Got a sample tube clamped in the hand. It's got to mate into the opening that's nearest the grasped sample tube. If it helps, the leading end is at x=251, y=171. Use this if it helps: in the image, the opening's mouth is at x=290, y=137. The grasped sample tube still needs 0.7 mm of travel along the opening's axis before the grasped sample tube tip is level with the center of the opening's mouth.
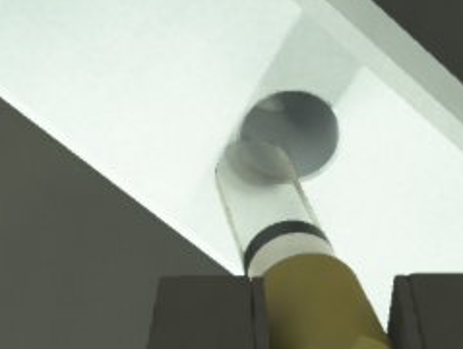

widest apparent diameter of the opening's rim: 100 px
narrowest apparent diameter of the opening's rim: 88 px
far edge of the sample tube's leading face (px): x=256, y=202
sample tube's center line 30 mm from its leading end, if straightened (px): x=268, y=330
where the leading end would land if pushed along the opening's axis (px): x=251, y=168
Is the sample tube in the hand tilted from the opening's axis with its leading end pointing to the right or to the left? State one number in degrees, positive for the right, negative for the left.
-8
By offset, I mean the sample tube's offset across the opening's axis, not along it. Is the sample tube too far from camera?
Yes
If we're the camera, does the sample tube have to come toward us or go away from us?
toward us
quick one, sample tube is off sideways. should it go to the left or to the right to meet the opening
to the right
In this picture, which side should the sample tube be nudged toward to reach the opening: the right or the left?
It should be nudged toward the right.
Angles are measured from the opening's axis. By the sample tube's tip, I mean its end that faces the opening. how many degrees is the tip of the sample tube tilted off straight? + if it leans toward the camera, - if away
-3°
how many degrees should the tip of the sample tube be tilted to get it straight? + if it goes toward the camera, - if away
+3°
